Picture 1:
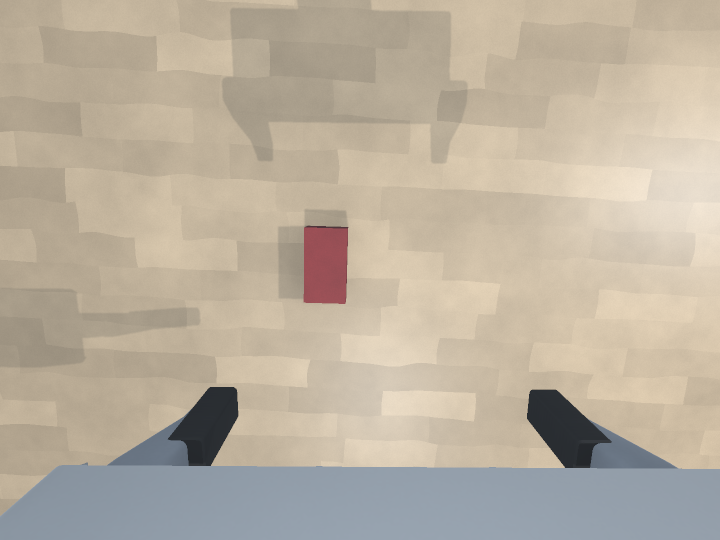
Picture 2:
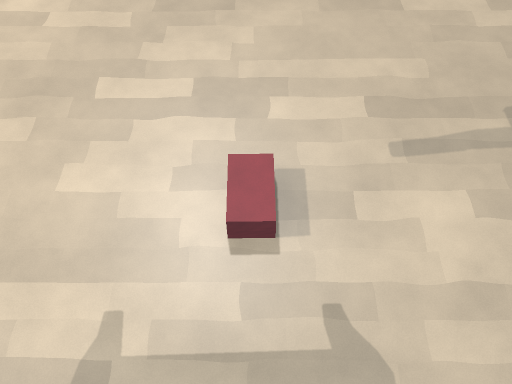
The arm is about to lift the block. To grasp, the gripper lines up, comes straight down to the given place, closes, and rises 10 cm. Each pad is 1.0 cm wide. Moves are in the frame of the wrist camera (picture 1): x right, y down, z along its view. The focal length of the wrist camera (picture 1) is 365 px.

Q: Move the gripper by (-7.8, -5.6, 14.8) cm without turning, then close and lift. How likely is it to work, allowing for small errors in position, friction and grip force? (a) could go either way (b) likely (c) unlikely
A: c
